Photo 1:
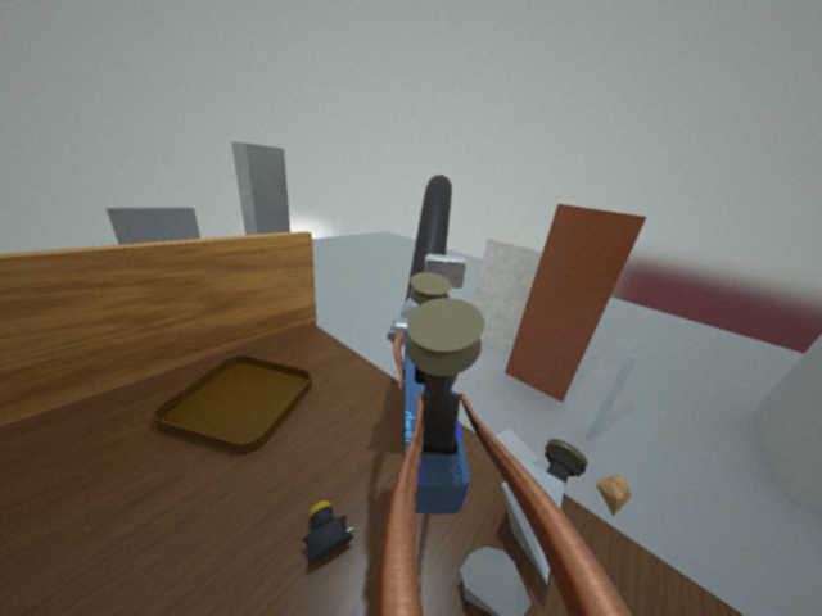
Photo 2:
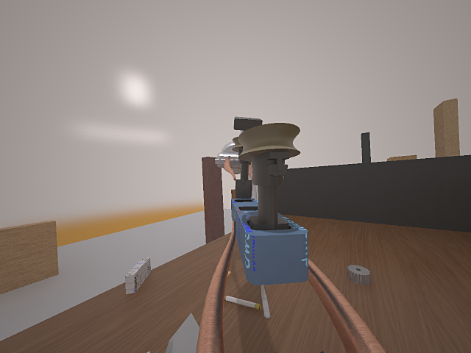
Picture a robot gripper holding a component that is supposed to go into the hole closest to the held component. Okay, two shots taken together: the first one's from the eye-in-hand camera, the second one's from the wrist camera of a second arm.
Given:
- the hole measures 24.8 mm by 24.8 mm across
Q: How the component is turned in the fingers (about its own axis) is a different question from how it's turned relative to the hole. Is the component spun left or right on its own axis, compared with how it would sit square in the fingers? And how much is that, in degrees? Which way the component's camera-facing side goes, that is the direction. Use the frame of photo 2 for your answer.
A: left, 16°
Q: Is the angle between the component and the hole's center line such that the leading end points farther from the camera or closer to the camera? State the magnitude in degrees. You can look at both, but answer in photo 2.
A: 0°
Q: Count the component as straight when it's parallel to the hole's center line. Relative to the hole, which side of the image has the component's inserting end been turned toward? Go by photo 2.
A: Left
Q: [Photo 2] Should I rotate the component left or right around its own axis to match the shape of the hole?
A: right
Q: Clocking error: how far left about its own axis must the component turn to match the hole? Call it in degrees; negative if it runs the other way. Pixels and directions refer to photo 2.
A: -16
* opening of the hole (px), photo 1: (436, 436)
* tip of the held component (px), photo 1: (437, 433)
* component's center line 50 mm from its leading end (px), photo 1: (442, 366)
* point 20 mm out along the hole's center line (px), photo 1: (440, 412)
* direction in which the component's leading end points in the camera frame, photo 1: [-0.02, 0.90, 0.44]
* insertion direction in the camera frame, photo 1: [-0.07, 0.89, 0.45]
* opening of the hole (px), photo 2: (243, 200)
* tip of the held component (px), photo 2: (243, 197)
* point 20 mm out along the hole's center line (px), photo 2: (243, 186)
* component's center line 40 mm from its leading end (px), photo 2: (244, 168)
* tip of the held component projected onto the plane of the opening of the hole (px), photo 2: (243, 200)
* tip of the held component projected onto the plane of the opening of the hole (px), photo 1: (436, 438)
